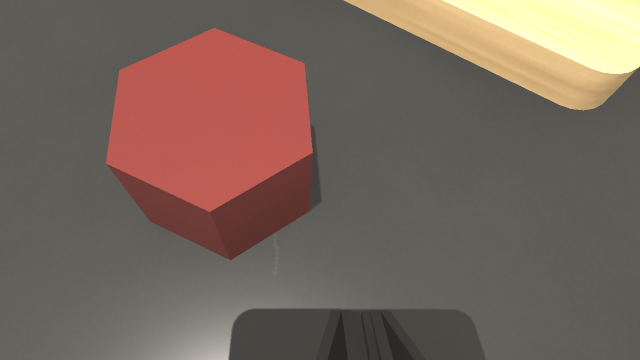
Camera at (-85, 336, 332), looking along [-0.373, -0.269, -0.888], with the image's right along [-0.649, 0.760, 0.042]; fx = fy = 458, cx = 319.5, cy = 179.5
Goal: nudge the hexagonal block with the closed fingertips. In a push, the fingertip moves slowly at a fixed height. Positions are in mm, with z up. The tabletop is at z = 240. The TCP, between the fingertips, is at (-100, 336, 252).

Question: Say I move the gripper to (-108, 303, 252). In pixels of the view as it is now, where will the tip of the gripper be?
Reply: (251, 189)

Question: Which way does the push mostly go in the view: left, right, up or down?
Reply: up

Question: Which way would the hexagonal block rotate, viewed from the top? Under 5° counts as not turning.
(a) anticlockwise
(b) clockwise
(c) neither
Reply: c
